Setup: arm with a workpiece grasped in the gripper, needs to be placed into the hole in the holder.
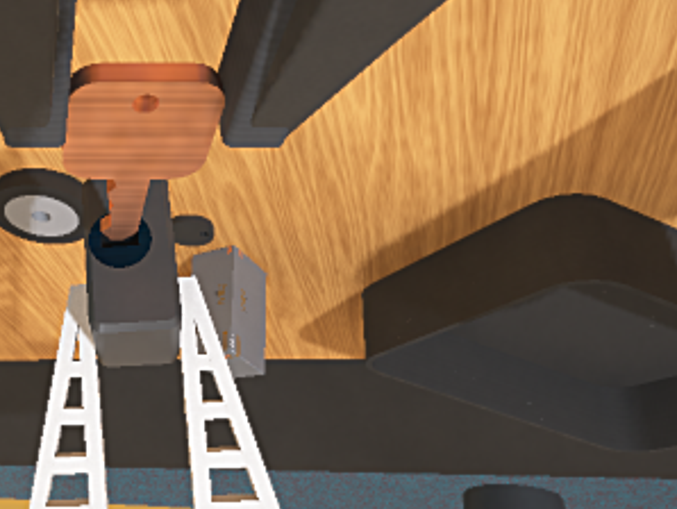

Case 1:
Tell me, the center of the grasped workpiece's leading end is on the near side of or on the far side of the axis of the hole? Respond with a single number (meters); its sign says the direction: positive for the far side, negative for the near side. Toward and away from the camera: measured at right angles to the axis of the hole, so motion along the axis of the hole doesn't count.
-0.0037

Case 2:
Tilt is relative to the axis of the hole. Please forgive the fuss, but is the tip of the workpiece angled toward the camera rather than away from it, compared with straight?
Yes

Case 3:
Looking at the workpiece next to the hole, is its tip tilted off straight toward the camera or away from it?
Its tip is tilted off toward the camera.

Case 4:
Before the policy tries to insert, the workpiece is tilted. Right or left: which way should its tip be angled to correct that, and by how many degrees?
Right, 10 degrees

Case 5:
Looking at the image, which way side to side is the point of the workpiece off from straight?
Left

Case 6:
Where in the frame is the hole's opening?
[119, 239]

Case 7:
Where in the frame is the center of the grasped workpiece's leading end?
[116, 234]

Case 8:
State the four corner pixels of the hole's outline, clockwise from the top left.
[100, 233], [137, 230], [139, 245], [101, 248]

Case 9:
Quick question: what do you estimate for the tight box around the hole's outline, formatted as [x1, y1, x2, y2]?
[100, 230, 139, 248]

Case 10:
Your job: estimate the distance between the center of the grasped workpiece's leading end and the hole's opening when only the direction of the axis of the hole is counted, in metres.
0.0100

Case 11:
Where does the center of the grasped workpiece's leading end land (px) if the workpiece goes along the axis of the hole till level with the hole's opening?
[119, 255]
